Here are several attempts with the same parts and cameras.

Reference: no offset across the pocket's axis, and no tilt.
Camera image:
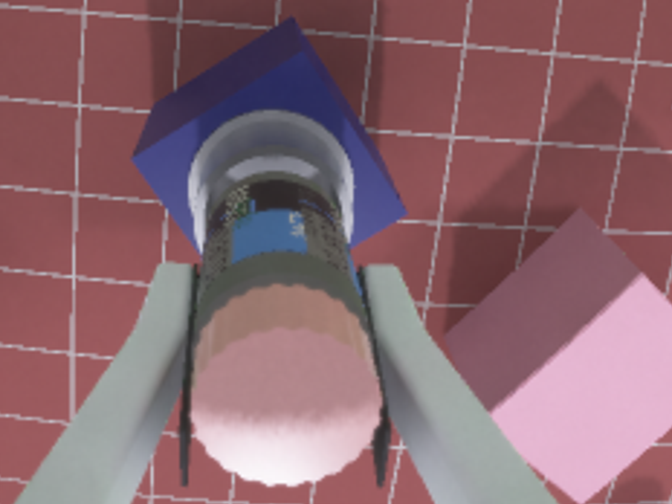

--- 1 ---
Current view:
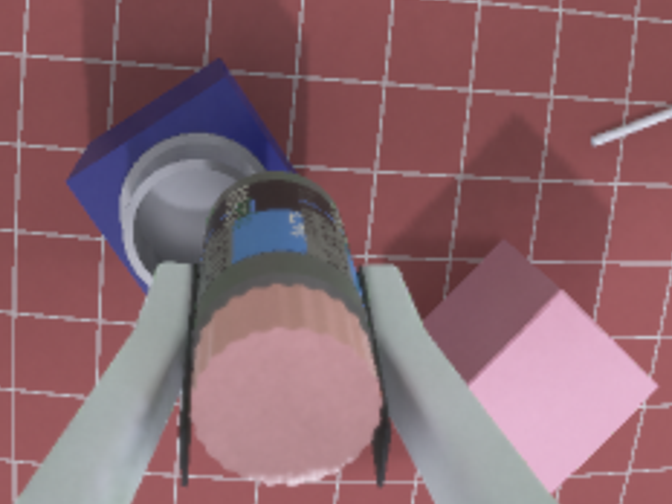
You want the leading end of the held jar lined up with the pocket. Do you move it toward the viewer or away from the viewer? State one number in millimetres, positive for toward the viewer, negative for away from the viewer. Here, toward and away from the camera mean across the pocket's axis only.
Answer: -2.3

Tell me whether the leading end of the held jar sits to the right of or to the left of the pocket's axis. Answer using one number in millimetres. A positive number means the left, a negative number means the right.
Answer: -13.9

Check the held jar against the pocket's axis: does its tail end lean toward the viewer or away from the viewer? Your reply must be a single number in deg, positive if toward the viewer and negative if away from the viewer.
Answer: -5
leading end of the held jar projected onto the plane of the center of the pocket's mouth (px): (267, 211)
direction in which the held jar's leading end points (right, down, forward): [-0.02, -0.19, 0.98]

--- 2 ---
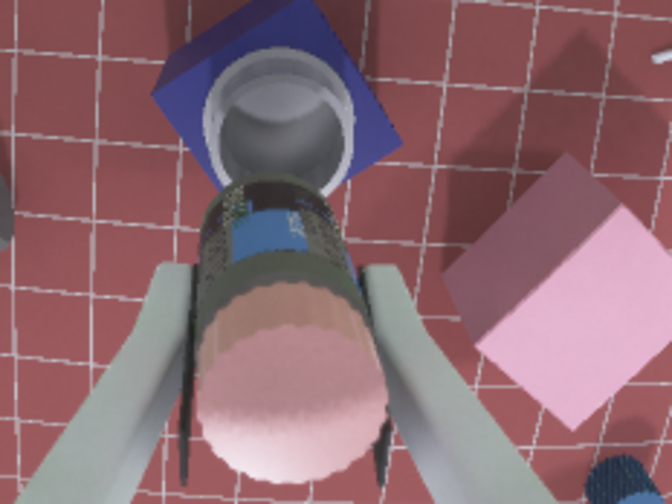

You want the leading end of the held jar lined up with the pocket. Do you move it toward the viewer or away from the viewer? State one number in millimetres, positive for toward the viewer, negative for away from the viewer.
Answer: 8.4

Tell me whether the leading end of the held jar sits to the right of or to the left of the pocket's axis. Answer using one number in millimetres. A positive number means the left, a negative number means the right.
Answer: 3.8

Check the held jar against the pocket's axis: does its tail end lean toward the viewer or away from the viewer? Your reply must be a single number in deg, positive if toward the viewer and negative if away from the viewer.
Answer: 0
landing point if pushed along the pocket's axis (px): (266, 185)
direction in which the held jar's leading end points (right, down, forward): [-0.05, -0.18, 0.98]

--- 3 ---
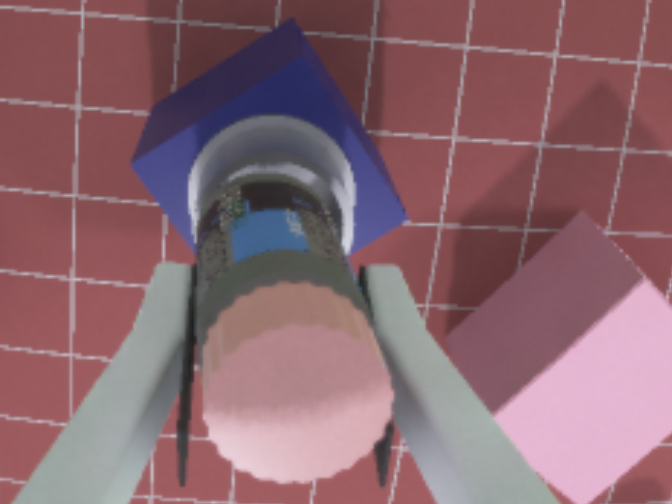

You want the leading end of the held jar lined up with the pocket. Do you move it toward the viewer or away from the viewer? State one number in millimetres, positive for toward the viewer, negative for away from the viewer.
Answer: -0.6

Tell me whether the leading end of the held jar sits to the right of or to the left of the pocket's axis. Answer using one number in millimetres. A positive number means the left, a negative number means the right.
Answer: 1.8

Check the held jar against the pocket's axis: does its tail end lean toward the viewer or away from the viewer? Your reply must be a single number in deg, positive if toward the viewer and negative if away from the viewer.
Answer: 1
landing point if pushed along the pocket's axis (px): (263, 226)
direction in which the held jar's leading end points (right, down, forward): [-0.08, -0.18, 0.98]

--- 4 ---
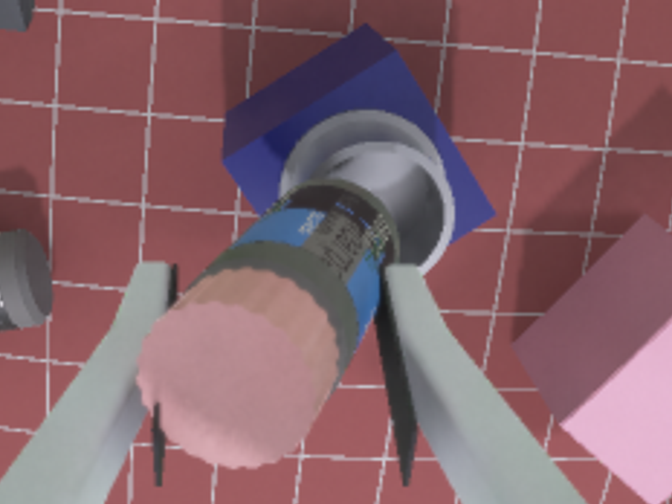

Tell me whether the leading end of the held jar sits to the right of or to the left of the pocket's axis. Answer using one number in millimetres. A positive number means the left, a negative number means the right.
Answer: 8.3

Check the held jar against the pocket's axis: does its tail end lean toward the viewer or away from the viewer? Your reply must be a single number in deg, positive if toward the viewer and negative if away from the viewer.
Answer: 7
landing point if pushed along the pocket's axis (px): (332, 234)
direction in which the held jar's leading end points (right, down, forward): [0.29, -0.13, 0.95]

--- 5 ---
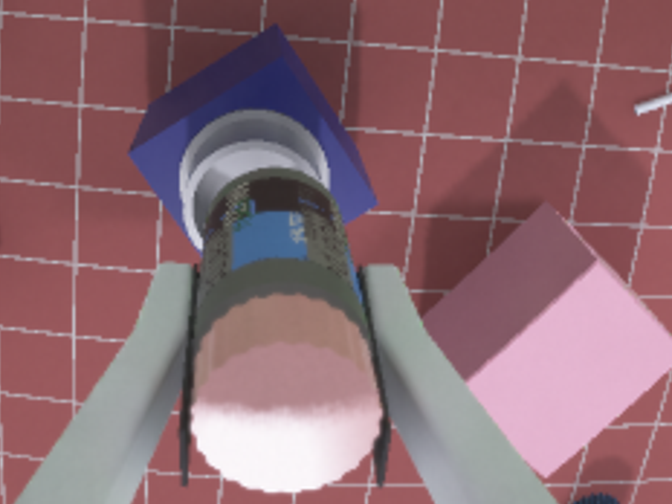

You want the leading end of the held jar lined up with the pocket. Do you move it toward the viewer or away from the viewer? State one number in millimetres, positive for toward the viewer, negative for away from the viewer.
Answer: -5.7

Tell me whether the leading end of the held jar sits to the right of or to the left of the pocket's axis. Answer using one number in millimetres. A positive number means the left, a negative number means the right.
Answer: -3.5

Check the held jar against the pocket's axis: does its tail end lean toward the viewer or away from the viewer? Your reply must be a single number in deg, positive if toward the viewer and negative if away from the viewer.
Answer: -3
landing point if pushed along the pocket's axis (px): (270, 182)
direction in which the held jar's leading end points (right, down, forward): [-0.02, -0.24, 0.97]

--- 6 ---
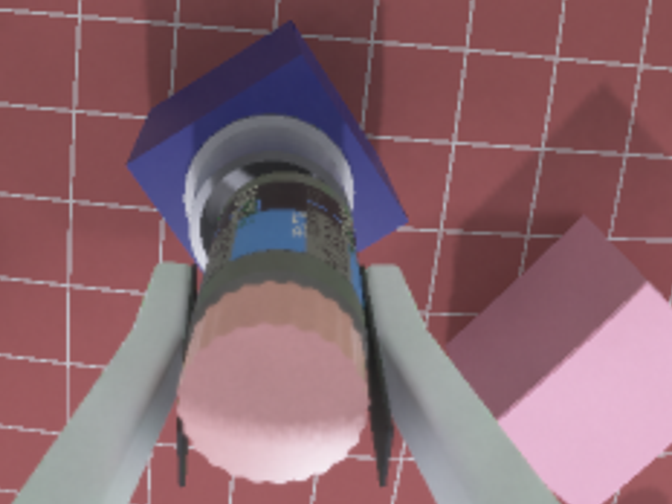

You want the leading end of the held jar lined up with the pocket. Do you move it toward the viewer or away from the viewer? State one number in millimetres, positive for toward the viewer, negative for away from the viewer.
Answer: 0.7

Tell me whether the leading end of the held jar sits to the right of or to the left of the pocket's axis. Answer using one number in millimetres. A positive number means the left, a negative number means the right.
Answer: -2.5

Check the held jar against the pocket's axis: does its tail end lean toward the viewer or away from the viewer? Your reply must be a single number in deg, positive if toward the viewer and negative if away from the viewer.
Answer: 0
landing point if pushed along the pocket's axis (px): (285, 231)
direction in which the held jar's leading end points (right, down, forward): [0.05, -0.18, 0.98]

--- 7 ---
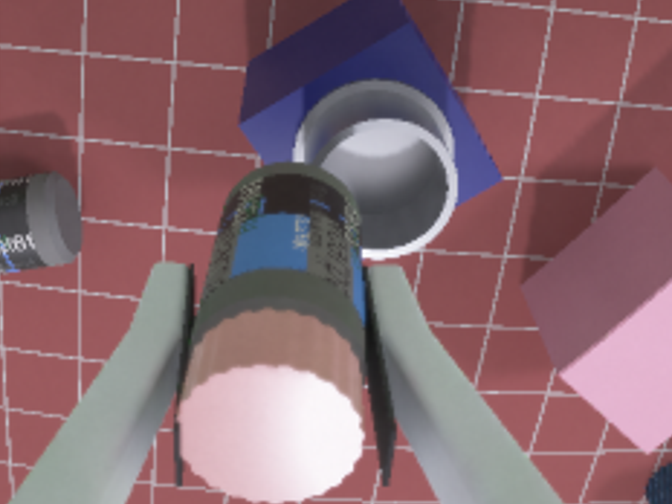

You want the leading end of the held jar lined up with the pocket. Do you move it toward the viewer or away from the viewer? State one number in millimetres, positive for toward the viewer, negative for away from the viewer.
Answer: -2.5

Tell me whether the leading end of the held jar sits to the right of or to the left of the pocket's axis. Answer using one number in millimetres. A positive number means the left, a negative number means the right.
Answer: 17.0

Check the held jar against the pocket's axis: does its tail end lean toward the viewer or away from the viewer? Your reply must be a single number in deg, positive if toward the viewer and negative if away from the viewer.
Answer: -1
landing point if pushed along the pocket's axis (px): (291, 189)
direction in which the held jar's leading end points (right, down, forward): [0.07, -0.30, 0.95]
